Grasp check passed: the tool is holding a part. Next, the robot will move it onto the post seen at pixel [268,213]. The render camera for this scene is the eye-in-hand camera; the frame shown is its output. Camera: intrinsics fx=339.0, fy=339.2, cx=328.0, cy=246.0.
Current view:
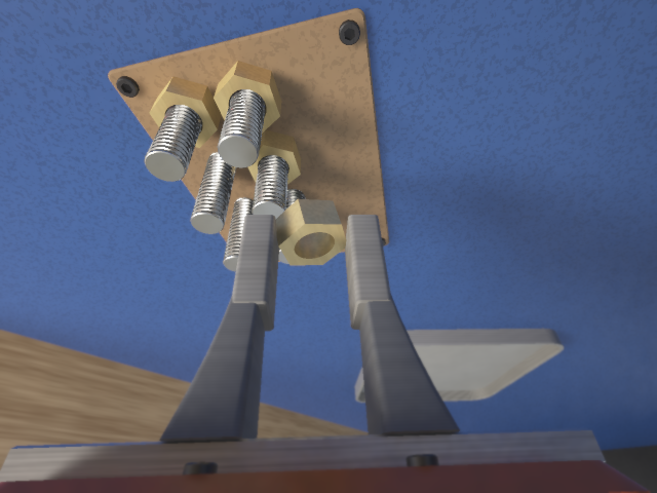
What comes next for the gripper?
Swing the part's tail end 12 deg left, pivoting on its leading end. Move the part 13.0 mm left and 8.5 mm away from the camera. Then guide it straight on.
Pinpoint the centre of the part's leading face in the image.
[307, 221]
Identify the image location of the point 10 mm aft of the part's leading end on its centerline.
[314, 245]
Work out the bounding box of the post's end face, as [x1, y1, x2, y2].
[252, 201, 285, 224]
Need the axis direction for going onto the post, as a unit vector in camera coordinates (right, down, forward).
[-0.03, -0.79, 0.62]
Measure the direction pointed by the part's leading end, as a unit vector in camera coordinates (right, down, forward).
[-0.24, -0.77, 0.59]
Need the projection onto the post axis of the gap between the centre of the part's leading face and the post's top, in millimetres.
10.2 mm
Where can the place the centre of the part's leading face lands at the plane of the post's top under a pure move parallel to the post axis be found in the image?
[307, 198]
